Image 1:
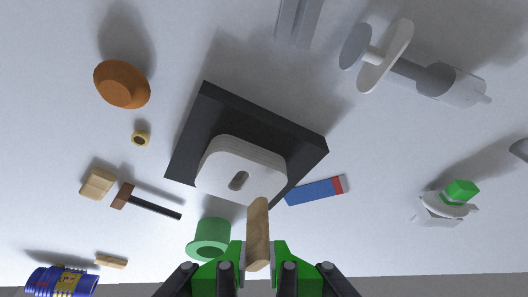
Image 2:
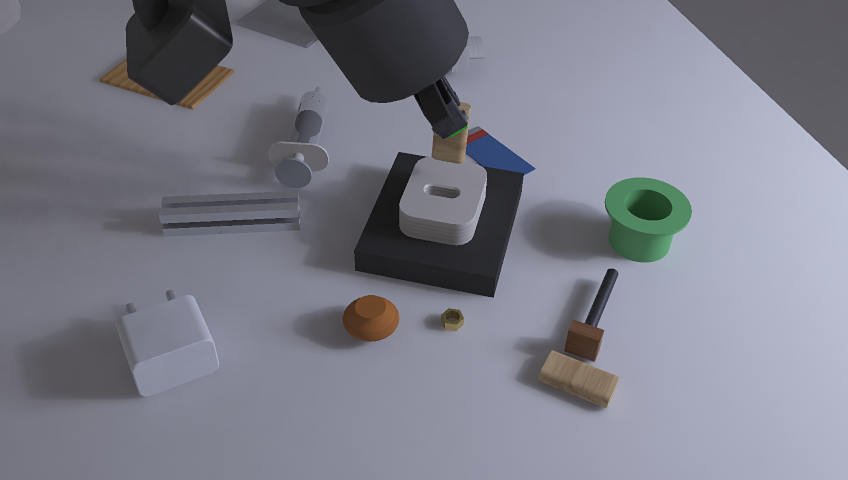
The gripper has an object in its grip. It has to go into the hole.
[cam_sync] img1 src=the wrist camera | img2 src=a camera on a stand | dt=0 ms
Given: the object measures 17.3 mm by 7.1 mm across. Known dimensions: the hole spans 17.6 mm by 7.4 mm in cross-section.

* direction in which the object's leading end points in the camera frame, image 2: [-0.06, 0.73, 0.68]
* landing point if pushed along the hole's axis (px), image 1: [257, 187]
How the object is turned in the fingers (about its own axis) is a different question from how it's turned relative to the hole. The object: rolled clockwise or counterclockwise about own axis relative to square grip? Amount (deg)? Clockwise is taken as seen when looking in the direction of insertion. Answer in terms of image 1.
28 deg clockwise
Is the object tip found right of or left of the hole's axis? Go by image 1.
right
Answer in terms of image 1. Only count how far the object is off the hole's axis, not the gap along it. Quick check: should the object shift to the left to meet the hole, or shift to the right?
It should shift to the left.
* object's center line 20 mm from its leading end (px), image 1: [257, 239]
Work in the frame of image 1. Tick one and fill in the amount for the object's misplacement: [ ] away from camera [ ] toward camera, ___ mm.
Away from camera, 5 mm
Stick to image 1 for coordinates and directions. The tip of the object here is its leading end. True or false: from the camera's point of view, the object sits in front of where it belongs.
False
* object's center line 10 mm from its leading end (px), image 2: [449, 141]
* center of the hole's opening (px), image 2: [441, 190]
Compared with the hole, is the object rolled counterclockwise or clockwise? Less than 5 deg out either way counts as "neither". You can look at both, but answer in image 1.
neither
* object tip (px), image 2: [448, 157]
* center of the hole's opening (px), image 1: [238, 181]
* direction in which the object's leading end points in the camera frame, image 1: [-0.01, -0.70, 0.72]
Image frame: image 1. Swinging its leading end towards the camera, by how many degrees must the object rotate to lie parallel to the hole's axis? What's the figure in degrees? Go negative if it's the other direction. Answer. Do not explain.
-3
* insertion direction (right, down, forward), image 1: [-0.01, -0.66, 0.75]
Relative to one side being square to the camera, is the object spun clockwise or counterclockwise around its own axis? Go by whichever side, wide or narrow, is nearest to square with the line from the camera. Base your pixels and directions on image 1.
clockwise
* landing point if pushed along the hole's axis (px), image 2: [447, 176]
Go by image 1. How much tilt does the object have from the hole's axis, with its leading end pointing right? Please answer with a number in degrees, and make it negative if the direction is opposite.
-1
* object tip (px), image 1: [257, 204]
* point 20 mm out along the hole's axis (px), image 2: [443, 160]
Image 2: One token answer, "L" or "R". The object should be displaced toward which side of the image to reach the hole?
L
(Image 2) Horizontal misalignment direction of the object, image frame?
right
